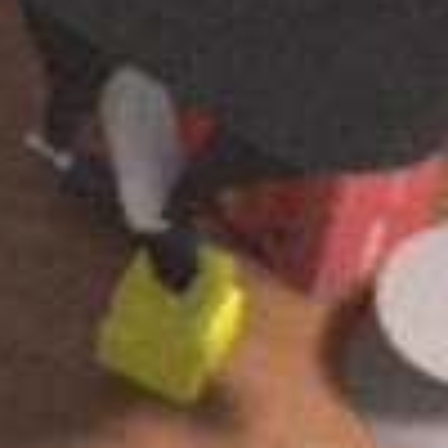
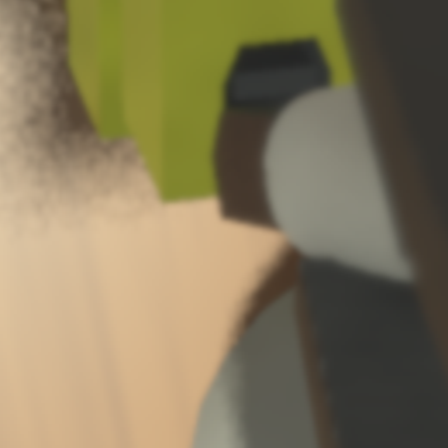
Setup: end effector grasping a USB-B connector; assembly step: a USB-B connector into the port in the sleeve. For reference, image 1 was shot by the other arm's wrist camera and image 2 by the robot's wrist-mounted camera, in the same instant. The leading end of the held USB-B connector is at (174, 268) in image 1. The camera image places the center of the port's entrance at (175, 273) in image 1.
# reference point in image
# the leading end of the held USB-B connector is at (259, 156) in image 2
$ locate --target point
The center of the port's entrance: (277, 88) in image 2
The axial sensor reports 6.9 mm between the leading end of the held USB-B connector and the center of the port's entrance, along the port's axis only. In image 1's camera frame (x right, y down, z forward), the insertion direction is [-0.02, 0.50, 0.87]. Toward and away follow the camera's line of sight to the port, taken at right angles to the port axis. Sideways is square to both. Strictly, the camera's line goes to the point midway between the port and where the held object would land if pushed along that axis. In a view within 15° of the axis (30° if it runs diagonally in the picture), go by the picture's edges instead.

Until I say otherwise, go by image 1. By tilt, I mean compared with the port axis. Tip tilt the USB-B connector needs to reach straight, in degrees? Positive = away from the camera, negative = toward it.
+24°
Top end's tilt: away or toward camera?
away
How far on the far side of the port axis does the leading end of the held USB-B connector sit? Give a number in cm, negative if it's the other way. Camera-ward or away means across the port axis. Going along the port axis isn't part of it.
-0.38
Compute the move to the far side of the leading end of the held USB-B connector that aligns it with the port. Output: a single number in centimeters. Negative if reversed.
0.38
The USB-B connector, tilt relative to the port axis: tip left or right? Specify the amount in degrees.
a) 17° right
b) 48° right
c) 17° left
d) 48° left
a
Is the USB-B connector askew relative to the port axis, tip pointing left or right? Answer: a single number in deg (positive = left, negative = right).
-17
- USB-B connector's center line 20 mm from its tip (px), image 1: (153, 178)
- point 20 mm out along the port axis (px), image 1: (182, 211)
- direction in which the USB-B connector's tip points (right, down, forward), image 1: [0.23, 0.80, 0.55]
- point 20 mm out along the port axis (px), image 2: (372, 241)
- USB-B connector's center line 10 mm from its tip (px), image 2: (332, 167)
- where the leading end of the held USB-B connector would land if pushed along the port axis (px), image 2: (231, 107)
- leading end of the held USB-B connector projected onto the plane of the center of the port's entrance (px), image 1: (172, 288)
